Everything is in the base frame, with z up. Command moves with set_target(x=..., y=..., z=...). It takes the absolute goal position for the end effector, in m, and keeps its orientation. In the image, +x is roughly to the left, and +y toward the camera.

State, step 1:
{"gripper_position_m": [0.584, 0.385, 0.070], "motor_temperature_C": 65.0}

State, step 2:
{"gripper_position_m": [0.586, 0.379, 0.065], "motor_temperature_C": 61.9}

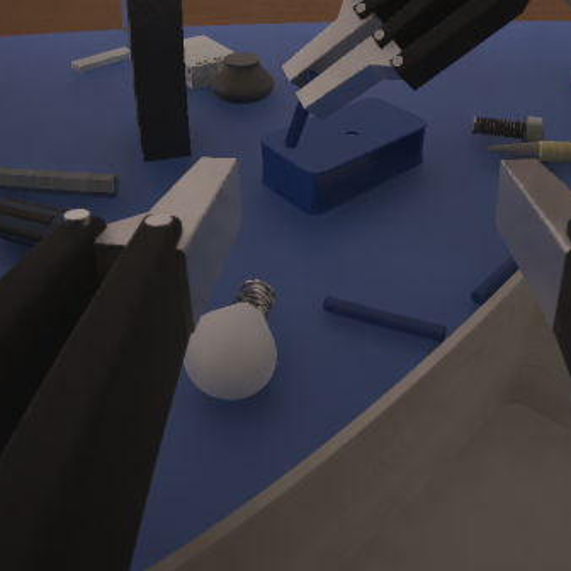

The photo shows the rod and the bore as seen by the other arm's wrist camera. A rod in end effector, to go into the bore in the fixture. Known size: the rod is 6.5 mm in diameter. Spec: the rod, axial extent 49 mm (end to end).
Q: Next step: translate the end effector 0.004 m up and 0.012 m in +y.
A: set_target(x=0.586, y=0.391, z=0.069)
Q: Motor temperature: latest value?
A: 61.9 C
